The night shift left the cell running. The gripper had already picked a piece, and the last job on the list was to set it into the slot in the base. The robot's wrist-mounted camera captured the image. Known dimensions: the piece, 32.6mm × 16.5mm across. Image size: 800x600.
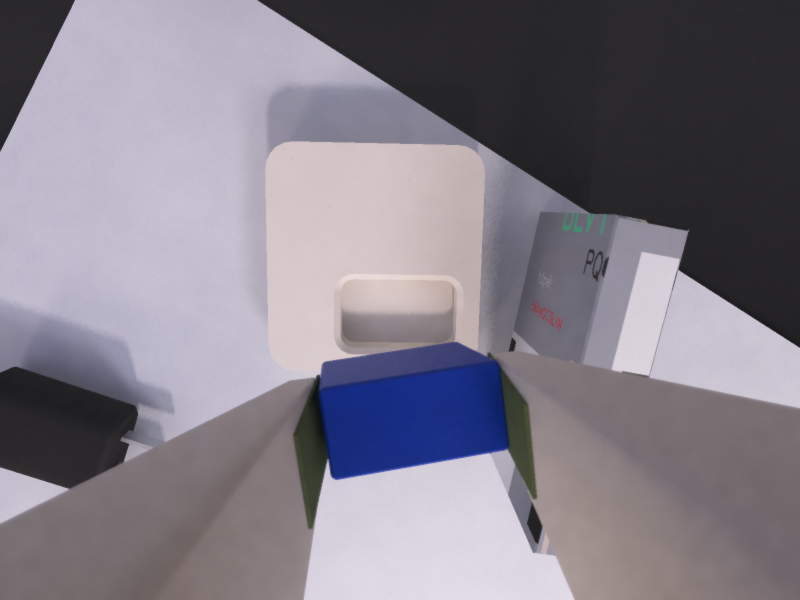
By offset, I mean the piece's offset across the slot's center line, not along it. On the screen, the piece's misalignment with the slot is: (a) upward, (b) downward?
(b) downward
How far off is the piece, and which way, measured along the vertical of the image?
4.6 mm toward the bottom
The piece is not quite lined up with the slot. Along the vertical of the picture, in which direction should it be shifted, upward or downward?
Upward
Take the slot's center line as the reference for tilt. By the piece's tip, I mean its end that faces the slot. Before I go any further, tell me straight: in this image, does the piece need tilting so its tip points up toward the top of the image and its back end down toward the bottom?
Yes
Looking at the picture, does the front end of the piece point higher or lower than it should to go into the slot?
lower
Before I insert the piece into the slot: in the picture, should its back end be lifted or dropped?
Dropped
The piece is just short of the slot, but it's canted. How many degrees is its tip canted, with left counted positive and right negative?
+5°
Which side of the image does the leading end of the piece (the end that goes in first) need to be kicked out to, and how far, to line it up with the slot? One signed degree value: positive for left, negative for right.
-5°
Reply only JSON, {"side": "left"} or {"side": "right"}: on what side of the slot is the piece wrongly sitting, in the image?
{"side": "left"}
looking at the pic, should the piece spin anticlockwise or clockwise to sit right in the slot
clockwise
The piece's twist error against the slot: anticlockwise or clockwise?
The twist error is anticlockwise.
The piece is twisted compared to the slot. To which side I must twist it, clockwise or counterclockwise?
Clockwise
